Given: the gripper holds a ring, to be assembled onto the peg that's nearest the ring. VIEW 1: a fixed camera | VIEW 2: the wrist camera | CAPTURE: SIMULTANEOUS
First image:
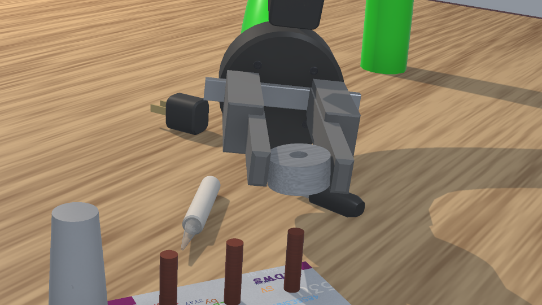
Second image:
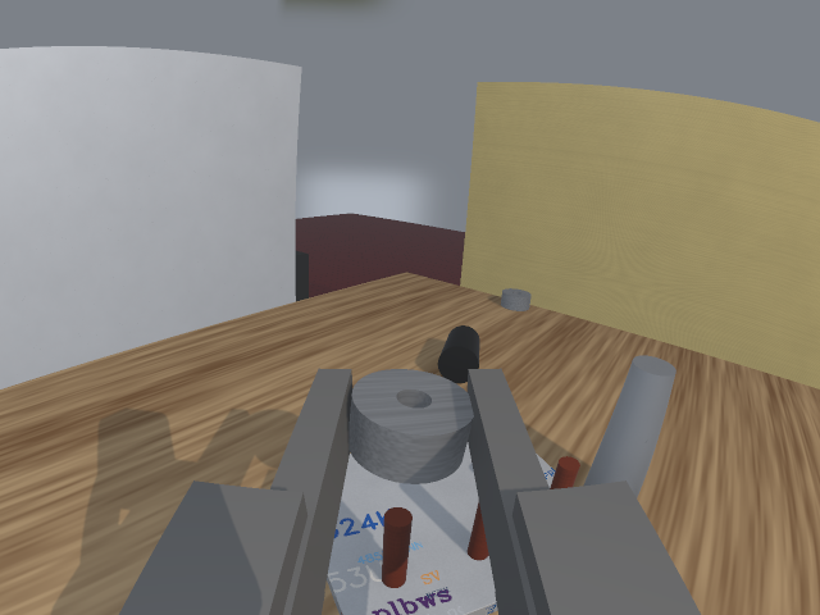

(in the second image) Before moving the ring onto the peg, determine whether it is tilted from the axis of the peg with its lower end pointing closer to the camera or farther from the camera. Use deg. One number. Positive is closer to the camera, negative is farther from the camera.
0
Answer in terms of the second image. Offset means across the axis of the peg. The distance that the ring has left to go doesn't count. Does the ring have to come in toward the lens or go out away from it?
in
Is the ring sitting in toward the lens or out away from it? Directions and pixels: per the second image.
out
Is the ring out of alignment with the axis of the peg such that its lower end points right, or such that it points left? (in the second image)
Left
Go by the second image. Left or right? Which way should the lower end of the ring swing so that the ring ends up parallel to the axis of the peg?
Right
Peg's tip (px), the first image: [296, 231]
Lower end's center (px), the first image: [298, 183]
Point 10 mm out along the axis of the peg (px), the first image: [297, 213]
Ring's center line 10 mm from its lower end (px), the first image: [298, 163]
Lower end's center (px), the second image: [406, 445]
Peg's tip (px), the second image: [398, 516]
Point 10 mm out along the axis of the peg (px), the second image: [400, 493]
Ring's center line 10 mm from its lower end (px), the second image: [411, 414]
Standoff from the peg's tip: 26.5 mm
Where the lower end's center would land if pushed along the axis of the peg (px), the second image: [400, 514]
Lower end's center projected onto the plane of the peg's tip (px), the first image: [294, 232]
